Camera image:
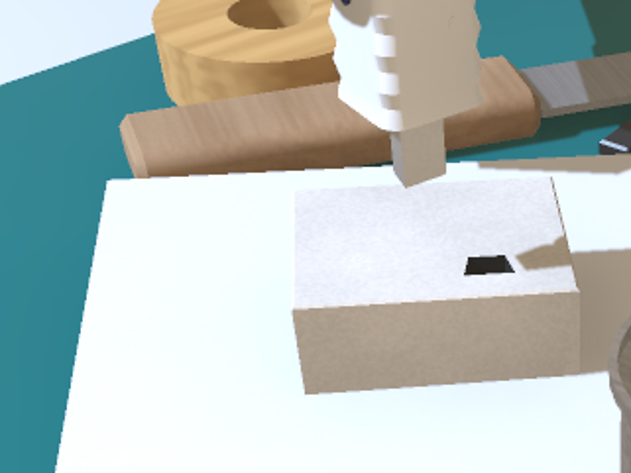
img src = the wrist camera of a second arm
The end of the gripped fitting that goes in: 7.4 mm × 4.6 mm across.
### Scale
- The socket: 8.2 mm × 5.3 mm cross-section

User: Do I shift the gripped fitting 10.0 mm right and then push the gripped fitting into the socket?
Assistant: No. Twist the gripped fitting 30° clockwise, as seen from its rear end. Then make that move, and slide it straight in.
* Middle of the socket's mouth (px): [488, 265]
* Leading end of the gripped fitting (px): [417, 175]
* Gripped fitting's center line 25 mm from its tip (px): [404, 13]
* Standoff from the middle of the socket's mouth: 16.4 mm
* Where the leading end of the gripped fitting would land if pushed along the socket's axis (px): [425, 269]
